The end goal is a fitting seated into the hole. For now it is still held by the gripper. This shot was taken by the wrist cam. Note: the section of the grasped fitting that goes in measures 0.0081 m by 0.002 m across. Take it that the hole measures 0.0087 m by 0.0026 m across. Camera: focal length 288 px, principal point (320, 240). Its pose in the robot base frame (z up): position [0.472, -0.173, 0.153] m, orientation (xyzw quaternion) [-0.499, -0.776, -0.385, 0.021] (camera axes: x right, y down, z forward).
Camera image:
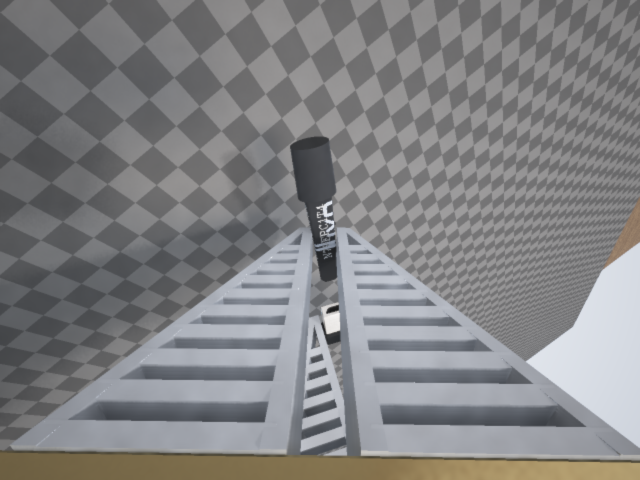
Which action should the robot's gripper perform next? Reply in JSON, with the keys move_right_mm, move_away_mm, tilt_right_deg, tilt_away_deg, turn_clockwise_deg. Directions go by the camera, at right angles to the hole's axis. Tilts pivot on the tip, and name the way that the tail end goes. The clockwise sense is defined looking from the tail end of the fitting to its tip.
{"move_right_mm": 0.4, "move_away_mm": -2.7, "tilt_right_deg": 1, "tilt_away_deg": 0, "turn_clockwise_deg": -1}
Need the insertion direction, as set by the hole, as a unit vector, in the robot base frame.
[0.76, 0.65, -0.03]
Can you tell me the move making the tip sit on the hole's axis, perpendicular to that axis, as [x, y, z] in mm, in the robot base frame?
[0.4, -0.4, 2.7]
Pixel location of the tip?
(330, 279)
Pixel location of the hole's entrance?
(334, 308)
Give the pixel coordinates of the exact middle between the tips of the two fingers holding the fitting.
(324, 240)
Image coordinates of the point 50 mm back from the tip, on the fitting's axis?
(314, 178)
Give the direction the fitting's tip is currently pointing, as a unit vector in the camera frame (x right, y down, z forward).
[0.12, 0.72, 0.69]
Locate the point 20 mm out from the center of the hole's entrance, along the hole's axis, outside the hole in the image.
(331, 282)
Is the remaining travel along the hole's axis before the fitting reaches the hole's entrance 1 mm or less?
no
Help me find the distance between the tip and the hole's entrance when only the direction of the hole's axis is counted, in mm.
18.2 mm
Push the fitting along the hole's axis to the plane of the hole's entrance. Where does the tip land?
(333, 303)
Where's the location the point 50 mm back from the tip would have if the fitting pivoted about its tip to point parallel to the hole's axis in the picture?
(316, 178)
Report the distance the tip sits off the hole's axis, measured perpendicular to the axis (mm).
2.7 mm
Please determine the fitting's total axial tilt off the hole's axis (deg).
1 degree
